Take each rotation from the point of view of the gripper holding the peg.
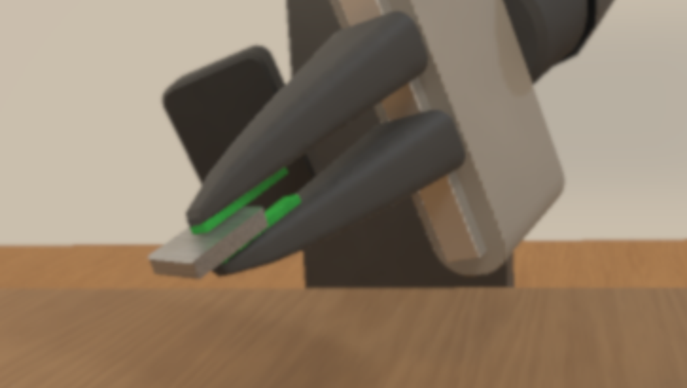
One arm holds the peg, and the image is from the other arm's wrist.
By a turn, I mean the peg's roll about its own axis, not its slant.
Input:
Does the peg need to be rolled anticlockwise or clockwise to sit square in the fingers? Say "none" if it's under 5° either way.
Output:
Clockwise
